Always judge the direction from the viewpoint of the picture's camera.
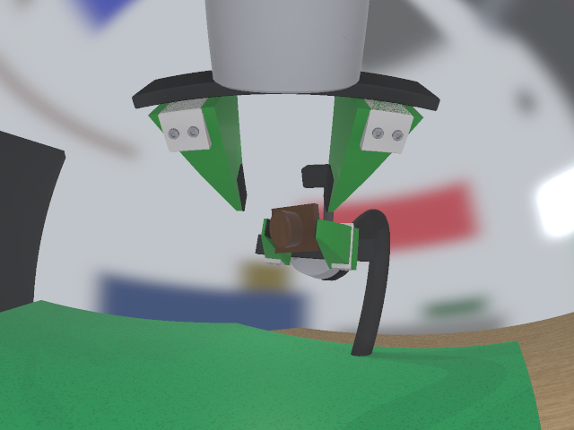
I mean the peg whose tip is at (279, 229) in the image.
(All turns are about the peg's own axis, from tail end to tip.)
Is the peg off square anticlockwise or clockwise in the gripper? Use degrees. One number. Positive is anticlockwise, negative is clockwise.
7

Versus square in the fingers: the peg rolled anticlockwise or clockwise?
Anticlockwise
